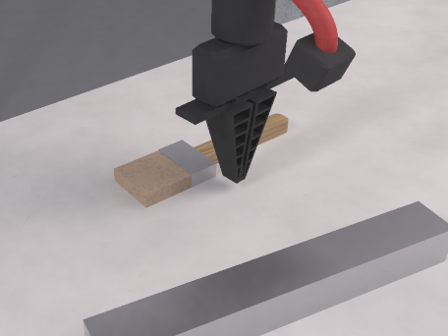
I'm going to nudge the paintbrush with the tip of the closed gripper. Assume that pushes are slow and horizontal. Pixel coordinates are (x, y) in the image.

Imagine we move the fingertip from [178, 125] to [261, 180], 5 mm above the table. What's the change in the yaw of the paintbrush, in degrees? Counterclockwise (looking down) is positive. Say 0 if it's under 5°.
-49
